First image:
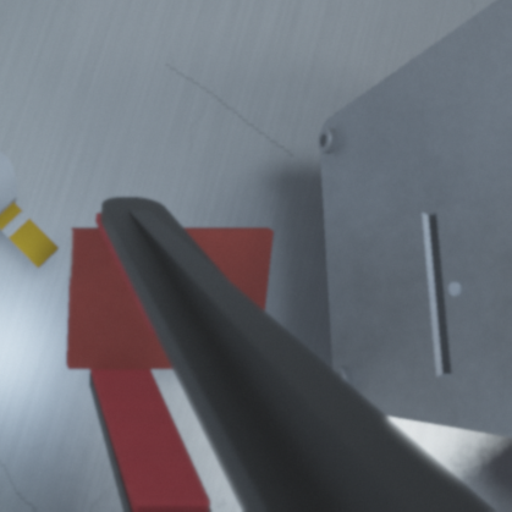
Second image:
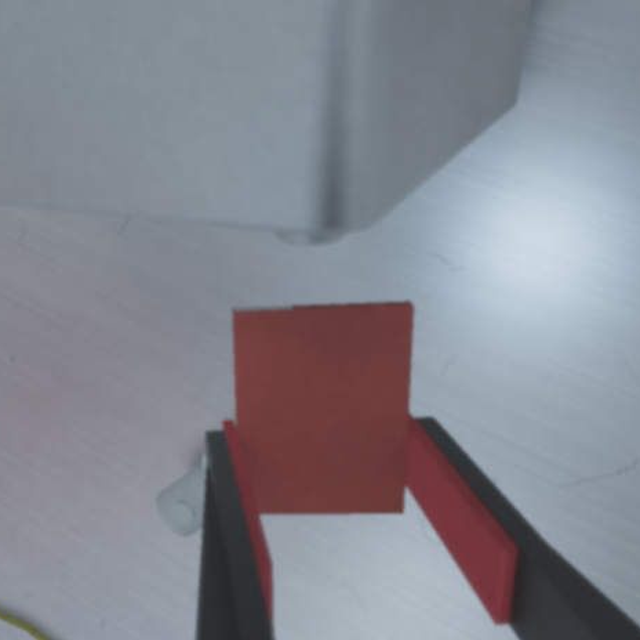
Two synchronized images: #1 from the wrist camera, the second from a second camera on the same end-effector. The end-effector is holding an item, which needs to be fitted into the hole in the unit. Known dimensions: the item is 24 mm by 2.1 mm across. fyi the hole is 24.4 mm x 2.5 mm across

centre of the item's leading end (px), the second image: (321, 305)
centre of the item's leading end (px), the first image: (264, 299)
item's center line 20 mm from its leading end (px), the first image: (142, 299)
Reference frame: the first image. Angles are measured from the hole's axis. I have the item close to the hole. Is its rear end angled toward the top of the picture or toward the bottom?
Bottom
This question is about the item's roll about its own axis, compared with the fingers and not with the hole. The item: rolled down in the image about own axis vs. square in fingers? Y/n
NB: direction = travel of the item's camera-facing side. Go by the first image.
no
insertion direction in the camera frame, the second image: [-0.05, -0.92, -0.40]
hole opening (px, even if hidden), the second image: (294, 137)
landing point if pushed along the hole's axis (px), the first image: (410, 306)
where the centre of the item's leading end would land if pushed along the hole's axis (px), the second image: (328, 129)
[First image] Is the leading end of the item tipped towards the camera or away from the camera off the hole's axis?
away
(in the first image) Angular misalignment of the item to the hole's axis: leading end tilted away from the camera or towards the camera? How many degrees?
3° away
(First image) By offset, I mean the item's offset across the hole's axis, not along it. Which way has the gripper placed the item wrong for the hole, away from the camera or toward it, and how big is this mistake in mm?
Away from the camera, 7 mm.
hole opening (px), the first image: (436, 291)
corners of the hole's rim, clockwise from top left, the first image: (424, 215), (434, 211), (449, 374), (438, 373)
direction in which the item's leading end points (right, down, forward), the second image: [-0.07, -0.94, -0.33]
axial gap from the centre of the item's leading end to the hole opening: 23 mm
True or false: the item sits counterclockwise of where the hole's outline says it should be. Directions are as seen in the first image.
False.
